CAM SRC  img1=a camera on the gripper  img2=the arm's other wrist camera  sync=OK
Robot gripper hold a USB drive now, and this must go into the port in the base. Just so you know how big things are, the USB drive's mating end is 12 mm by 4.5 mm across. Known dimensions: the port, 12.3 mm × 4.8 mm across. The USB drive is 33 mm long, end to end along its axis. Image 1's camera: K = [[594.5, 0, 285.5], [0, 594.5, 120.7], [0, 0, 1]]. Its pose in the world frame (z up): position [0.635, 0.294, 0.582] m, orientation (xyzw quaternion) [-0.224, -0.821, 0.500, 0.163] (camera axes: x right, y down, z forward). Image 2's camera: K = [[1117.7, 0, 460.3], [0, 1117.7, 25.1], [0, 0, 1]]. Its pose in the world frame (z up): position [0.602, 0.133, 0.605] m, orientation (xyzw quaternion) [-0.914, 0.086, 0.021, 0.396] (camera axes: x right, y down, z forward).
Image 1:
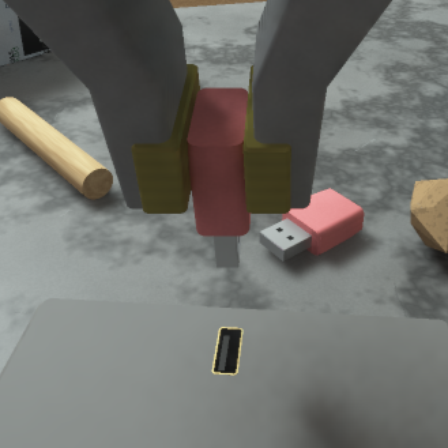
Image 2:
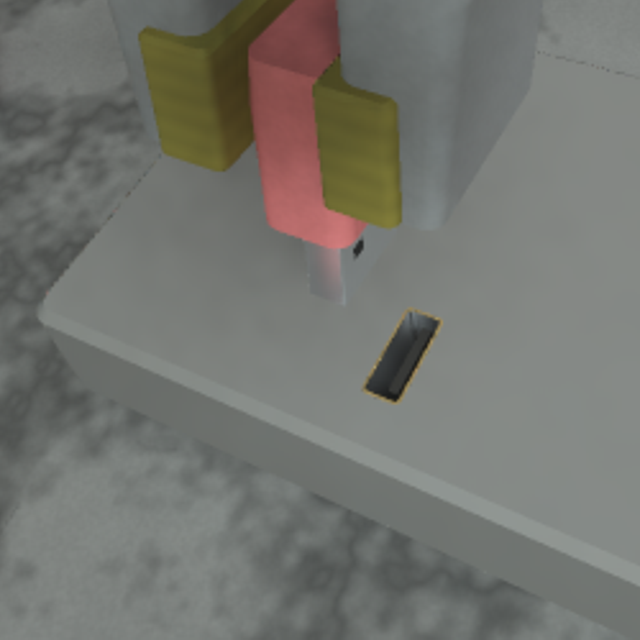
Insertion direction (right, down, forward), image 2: [0.11, 0.72, 0.68]
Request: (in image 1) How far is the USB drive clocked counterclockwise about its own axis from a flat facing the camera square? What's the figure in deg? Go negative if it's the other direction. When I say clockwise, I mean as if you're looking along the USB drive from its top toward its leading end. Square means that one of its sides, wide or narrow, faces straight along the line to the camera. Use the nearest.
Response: -7.8
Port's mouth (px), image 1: (228, 350)
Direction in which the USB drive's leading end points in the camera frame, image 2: [0.00, 0.81, 0.59]
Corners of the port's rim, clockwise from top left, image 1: (220, 328), (241, 329), (236, 373), (213, 372)
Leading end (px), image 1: (229, 245)
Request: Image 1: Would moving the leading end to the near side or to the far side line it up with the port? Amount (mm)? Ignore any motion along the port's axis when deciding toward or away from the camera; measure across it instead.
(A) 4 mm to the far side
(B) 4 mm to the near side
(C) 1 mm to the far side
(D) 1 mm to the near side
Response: B
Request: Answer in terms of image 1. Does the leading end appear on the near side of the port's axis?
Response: No
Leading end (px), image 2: (354, 261)
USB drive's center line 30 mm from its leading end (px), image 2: (336, 42)
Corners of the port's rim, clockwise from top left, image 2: (408, 309), (441, 321), (397, 403), (363, 389)
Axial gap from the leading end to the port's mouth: 26 mm
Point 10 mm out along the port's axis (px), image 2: (391, 311)
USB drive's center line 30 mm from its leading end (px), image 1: (220, 129)
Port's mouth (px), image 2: (403, 354)
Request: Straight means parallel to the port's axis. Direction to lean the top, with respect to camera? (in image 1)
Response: Away from the camera.
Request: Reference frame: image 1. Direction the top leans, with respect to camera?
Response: Toward the camera.
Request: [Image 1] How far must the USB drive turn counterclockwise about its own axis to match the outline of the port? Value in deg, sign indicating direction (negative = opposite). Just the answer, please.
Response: -2.0
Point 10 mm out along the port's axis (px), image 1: (228, 316)
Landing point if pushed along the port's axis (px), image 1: (229, 336)
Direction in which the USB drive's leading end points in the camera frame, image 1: [0.00, 0.81, 0.59]
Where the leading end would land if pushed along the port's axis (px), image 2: (389, 380)
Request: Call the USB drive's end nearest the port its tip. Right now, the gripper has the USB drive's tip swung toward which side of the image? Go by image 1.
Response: Right
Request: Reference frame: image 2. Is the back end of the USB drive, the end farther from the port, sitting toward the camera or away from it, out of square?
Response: Away from it
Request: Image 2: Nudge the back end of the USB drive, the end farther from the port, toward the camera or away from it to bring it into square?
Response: Toward the camera
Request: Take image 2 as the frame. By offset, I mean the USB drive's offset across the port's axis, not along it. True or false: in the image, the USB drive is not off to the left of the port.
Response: False
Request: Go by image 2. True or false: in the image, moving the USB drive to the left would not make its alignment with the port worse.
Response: False
